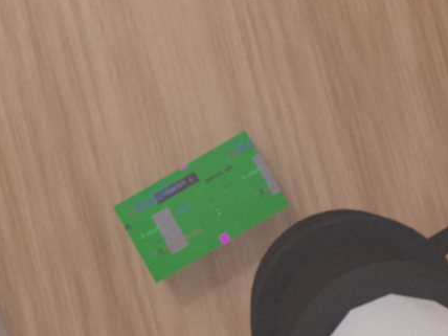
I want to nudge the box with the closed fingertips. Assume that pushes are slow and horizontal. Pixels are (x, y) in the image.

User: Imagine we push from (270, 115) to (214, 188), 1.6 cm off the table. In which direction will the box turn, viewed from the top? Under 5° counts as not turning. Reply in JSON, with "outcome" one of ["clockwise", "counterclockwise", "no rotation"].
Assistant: {"outcome": "no rotation"}

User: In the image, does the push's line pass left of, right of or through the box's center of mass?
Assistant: Through it
